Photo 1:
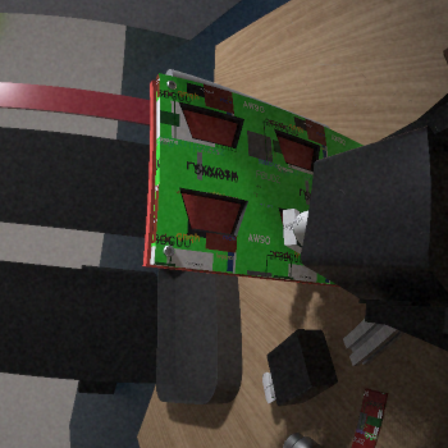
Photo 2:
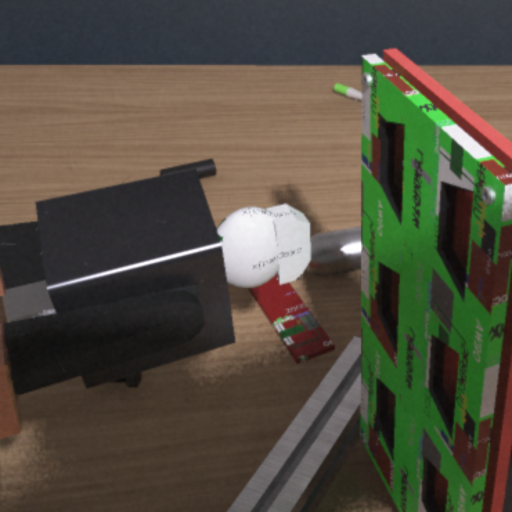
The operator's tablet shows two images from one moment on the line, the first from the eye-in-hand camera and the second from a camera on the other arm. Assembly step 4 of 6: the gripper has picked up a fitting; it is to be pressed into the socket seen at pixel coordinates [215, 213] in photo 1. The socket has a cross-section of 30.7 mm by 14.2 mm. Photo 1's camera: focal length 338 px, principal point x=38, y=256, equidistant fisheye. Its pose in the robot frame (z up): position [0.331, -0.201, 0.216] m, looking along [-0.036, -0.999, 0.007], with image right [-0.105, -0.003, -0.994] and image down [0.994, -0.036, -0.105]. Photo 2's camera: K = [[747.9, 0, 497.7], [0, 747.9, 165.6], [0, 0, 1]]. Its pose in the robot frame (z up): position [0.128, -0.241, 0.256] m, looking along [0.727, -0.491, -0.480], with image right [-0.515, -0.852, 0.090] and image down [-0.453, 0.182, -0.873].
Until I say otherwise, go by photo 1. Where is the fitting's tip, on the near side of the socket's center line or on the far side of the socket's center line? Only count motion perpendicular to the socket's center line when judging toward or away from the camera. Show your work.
Photo 1: tip at x=295, y=239, socket at x=215, y=213
Photo 2: tip at x=306, y=233, socket at x=391, y=164
Let g be the gap along the axis, d the offset away from photo 1's camera, and s the offset downward in photo 1
s ≈ 15.8 mm
In photo 1 it looks 27.6 mm out along the axis: 0.52 g + 0.85 d - 0.09 s = 27.6
In photo 2 it looks 28.8 mm out along the axis: 0.93 g + 0.09 d + 0.35 s = 28.8
Solving: g = 23.1 mm, d = 20.0 mm
Final answer: far side

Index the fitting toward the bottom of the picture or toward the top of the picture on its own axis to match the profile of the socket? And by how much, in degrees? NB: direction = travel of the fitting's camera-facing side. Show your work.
Across its tip, its midline runs from x=293, y=248 to x=297, y=230
Matched to the socket, that would run from x=294, y=248 to x=295, y=230
So it's rolled about 13° toward the top of the picture
Final answer: down, 13°

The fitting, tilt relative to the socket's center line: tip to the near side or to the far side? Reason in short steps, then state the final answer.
Tip at x=295, y=239
50 mm back along its center line: x=411, y=233
If it were straight, that would be at x=407, y=225
The difference has a component of 3.3 px to the far side
At about 1.49 px/mm, that's 3.3 / 1.49 = 2.2 mm
Its rear end leans asin(2.2 / 50) = 3° that way, so its tip points to the near side
Final answer: near side

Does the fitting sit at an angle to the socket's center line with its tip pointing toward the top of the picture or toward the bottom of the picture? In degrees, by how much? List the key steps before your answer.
Tip at x=295, y=239
50 mm back along its center line: x=411, y=233
If it were straight, that would be at x=407, y=225
The difference has a component of 9.2 px toward the bottom of the picture
At about 3.92 px/mm, that's 9.2 / 3.92 = 2.3 mm
Its rear end leans asin(2.3 / 50) = 3° that way, so its tip points toward the top of the picture
Final answer: up, 3°

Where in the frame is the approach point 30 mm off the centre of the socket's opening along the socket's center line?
x=258, y=199

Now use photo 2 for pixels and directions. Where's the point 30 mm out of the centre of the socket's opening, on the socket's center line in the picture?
x=289, y=184

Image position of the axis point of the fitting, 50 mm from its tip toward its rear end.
x=125, y=281

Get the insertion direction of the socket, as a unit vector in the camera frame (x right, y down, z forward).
[0.85, -0.18, 0.49]

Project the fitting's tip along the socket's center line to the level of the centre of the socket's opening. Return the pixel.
x=377, y=217

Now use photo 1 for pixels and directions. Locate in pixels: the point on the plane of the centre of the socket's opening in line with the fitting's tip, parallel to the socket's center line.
x=260, y=243

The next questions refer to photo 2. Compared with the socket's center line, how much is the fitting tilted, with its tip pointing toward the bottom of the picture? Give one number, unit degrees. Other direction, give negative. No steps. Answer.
-2
